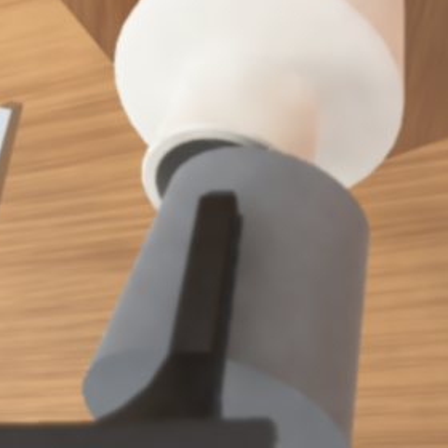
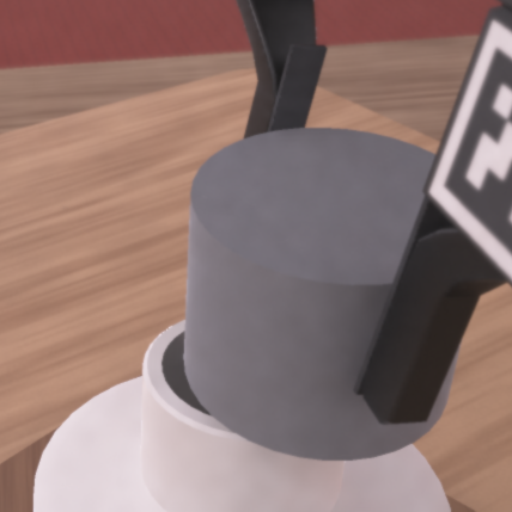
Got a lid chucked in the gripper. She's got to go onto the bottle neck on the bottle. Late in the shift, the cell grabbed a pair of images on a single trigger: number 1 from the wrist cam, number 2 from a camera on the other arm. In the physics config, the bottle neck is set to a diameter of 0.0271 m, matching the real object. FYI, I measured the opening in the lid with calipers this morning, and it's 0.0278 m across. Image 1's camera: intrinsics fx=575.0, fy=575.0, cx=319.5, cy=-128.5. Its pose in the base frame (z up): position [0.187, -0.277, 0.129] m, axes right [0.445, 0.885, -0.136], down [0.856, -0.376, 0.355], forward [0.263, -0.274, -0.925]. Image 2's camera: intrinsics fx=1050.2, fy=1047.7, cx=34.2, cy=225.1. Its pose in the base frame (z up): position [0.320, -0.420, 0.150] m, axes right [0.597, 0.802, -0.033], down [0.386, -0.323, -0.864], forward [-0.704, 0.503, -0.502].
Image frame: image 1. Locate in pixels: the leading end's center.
(266, 219)
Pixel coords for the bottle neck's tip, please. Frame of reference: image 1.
(222, 192)
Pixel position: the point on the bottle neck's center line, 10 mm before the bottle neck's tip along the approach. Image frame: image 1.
(201, 253)
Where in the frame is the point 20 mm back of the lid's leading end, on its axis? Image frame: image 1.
(227, 371)
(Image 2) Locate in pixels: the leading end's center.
(313, 366)
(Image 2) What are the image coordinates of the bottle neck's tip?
(247, 367)
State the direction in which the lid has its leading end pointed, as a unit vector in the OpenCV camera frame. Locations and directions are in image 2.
[0.05, 0.82, 0.56]
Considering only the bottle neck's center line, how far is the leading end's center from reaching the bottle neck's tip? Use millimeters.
1.3 mm
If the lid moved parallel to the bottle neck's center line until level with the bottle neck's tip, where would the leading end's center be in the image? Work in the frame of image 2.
(311, 374)
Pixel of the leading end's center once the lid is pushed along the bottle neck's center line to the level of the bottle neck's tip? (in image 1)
(268, 212)
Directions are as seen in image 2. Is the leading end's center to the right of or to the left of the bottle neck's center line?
Right
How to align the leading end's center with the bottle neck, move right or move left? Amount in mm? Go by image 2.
Left, 8.0 mm
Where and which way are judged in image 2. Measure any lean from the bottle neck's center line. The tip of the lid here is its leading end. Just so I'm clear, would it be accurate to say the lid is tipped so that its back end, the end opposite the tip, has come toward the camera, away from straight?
Yes
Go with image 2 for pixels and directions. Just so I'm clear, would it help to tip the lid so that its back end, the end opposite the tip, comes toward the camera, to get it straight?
No
